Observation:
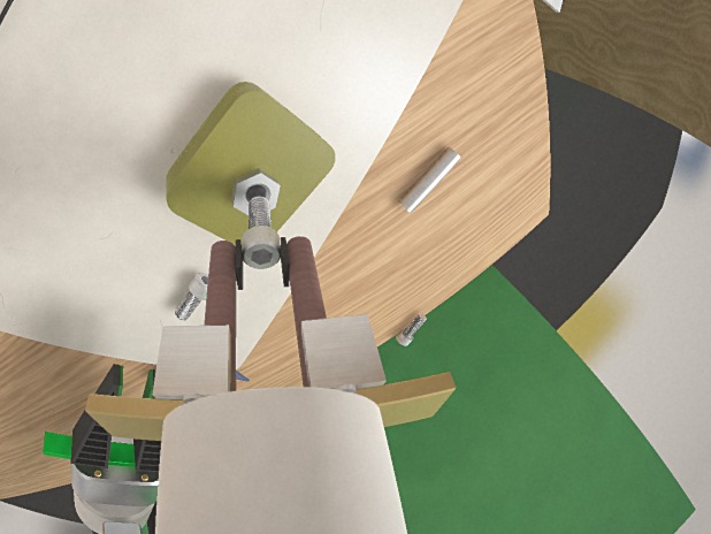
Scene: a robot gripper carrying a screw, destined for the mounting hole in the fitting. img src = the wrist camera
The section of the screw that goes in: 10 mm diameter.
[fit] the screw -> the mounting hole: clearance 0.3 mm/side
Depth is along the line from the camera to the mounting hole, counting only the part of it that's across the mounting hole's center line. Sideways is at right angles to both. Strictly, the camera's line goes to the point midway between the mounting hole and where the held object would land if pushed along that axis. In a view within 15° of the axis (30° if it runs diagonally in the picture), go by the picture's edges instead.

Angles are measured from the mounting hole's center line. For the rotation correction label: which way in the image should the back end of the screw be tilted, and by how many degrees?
Right, 12.8°
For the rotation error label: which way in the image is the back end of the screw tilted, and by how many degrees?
Left, 12.8°
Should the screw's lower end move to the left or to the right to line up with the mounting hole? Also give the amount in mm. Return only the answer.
Right, 0.8 mm
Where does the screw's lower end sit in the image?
[258, 204]
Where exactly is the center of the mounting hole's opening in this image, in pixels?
[256, 196]
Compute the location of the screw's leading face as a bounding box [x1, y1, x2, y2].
[248, 195, 269, 212]
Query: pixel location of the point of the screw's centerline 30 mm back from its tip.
[261, 248]
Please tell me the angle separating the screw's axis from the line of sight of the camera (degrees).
35.5°
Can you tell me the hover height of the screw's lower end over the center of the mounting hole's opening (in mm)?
9.4 mm
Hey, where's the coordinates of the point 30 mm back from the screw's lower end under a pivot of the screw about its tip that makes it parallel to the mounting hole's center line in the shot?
[276, 242]
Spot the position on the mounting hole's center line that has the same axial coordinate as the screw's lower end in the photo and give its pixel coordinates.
[261, 206]
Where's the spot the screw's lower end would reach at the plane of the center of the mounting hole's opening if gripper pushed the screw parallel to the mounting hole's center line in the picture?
[254, 194]
